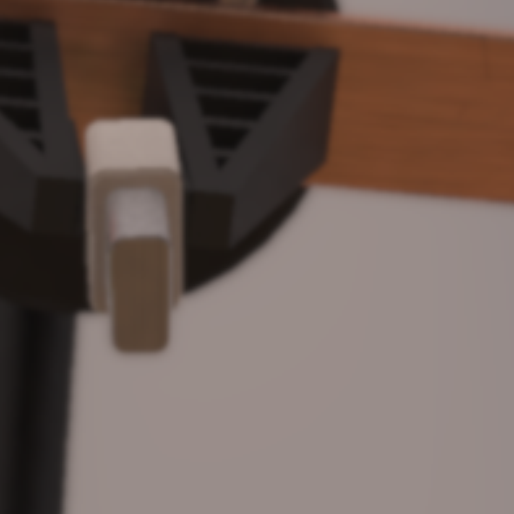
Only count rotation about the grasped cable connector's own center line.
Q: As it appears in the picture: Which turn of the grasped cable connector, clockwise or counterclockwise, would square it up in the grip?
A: clockwise
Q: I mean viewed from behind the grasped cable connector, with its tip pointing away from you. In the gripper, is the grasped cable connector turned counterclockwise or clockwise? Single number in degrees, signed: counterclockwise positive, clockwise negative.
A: -7
